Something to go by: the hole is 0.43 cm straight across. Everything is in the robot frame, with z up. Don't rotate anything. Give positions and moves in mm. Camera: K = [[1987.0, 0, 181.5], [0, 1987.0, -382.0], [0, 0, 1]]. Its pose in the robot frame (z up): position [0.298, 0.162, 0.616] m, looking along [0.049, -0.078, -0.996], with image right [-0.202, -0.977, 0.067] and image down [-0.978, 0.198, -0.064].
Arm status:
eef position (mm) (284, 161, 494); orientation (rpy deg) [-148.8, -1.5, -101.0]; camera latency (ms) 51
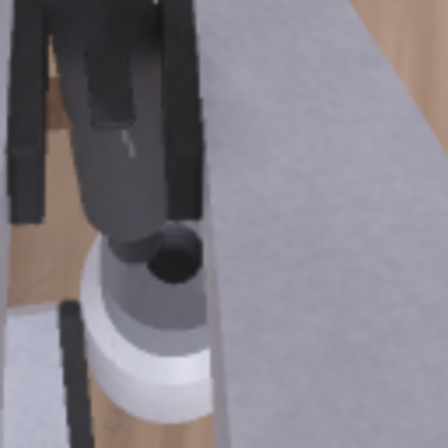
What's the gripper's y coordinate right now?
161
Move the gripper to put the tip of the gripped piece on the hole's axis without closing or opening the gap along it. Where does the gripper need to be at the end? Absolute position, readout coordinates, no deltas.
(283, 158, 494)
